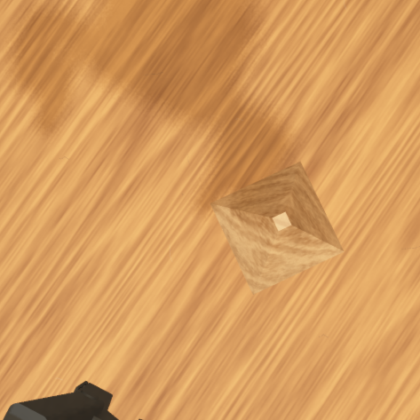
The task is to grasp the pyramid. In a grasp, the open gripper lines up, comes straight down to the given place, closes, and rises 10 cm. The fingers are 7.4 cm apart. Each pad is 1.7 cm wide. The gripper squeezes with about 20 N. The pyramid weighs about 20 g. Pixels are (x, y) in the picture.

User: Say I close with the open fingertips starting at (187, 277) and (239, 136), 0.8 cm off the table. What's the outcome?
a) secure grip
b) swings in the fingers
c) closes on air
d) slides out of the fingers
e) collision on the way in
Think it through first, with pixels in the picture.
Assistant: Way in: clear.
The fingers overlap it by 0.4 cm from their tips.
They meet a corner or a slope.
That's too steep for friction to hold.
Answer: d
